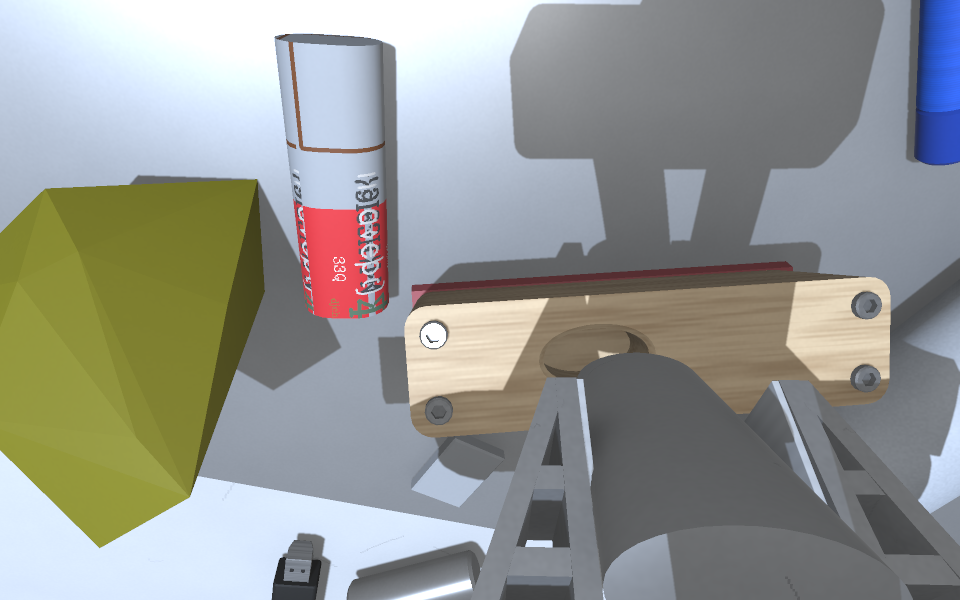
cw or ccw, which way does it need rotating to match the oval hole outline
ccw
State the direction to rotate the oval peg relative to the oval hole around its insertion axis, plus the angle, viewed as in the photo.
counterclockwise, 4°
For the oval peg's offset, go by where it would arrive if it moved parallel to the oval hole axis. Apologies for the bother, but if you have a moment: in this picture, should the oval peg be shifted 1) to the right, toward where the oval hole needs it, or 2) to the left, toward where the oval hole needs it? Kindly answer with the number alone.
2
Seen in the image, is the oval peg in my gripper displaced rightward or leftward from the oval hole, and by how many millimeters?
Rightward, 3.3 mm
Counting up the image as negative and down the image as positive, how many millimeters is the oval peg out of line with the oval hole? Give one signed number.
+1.8 mm
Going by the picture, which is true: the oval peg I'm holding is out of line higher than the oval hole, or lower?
lower
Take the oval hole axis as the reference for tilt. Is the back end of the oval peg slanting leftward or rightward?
It slants leftward.
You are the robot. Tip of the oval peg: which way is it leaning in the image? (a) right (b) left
a
